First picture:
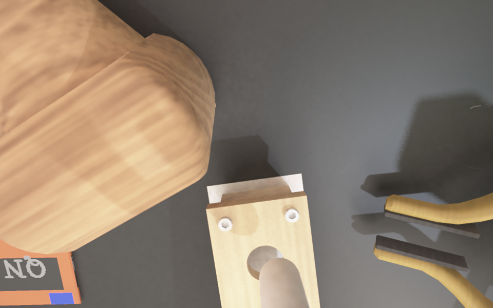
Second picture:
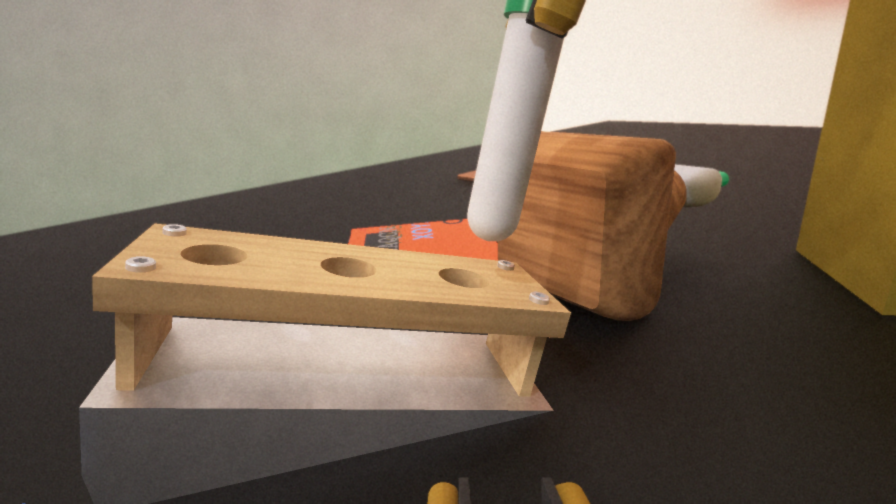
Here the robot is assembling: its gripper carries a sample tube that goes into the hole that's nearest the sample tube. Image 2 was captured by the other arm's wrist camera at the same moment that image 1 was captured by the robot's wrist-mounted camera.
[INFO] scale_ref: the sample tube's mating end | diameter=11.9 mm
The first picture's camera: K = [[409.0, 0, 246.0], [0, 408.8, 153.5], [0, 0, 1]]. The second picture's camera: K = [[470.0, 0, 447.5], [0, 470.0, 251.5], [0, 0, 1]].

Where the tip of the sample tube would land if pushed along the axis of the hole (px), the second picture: (477, 284)
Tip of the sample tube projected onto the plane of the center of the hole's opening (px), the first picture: (275, 255)
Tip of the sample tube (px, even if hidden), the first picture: (278, 270)
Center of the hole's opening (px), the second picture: (463, 277)
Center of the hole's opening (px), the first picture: (265, 263)
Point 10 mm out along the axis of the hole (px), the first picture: (267, 277)
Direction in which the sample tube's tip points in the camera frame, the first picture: [0.00, -0.16, 0.99]
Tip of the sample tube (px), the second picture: (487, 240)
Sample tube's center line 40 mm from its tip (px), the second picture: (529, 57)

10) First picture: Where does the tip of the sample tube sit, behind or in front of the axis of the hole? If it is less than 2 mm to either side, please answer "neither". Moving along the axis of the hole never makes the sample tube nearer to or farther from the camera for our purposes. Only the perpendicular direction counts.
In front

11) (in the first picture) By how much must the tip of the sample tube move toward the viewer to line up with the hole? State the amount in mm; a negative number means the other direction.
-2.4
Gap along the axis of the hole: 11.2 mm
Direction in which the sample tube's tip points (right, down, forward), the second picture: [-0.19, 0.94, 0.29]
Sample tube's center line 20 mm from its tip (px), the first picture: (284, 304)
